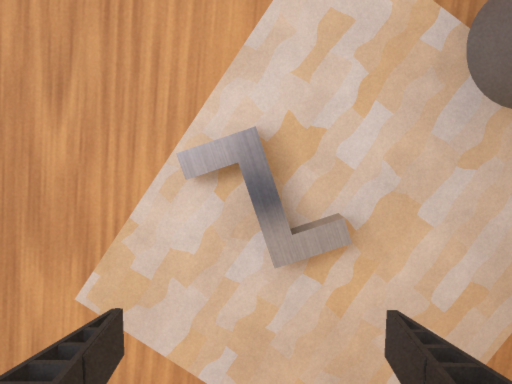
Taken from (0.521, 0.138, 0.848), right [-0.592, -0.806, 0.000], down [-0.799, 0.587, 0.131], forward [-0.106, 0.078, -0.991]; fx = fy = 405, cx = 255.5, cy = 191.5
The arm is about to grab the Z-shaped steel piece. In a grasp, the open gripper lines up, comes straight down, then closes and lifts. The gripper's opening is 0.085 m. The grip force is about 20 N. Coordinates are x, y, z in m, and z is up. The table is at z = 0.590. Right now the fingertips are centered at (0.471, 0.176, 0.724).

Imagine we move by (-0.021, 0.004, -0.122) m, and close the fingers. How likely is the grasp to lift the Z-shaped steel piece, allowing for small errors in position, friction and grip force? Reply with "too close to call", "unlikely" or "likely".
unlikely
